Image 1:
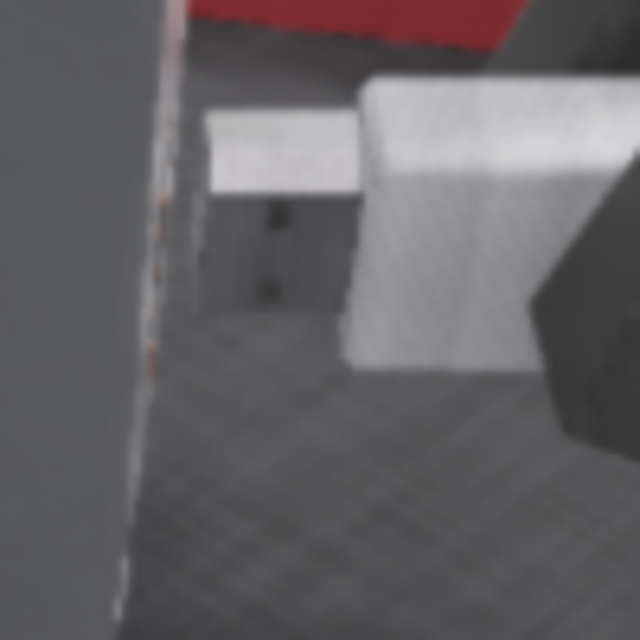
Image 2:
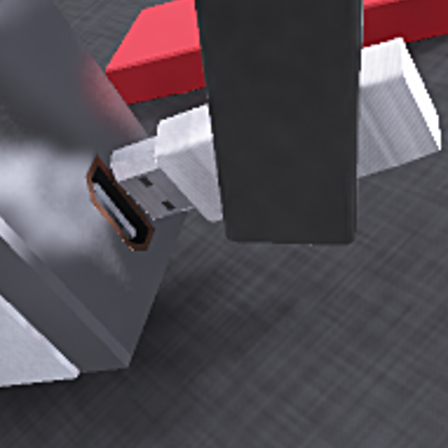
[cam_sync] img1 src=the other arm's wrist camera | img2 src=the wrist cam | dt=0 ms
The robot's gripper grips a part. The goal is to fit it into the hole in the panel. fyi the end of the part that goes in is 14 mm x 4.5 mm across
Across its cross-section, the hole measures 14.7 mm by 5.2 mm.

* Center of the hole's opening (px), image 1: (157, 262)
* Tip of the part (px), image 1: (197, 226)
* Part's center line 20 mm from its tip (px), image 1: (544, 227)
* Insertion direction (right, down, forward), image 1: [-0.98, -0.10, 0.16]
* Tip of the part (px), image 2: (135, 190)
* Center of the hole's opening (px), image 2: (119, 209)
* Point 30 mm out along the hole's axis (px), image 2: (288, 174)
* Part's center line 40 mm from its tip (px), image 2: (370, 112)
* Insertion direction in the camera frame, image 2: [-0.91, 0.12, 0.41]
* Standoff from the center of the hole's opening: 2.1 mm
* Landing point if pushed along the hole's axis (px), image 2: (125, 192)
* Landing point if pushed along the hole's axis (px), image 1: (162, 223)
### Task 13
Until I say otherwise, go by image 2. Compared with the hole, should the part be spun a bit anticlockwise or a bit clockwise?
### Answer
clockwise
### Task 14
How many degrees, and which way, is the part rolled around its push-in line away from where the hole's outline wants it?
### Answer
9° counterclockwise.
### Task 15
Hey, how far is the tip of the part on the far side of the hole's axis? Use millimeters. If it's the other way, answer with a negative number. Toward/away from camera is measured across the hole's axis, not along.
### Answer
2.6
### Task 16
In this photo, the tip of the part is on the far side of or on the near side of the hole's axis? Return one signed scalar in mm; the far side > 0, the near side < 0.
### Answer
2.6
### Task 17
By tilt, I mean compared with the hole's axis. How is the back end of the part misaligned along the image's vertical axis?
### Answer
Tilted up
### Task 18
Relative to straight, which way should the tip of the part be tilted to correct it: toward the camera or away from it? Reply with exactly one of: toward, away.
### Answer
away
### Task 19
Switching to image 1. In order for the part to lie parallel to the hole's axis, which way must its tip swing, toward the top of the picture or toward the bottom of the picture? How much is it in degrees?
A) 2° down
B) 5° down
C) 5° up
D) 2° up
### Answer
C
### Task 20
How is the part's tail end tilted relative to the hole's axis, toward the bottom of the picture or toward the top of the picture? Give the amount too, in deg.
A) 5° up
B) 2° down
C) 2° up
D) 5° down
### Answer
A
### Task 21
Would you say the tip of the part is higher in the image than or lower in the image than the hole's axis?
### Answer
Higher
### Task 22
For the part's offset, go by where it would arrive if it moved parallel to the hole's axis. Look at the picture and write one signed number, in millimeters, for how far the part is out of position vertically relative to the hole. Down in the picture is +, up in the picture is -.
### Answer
-2.3 mm
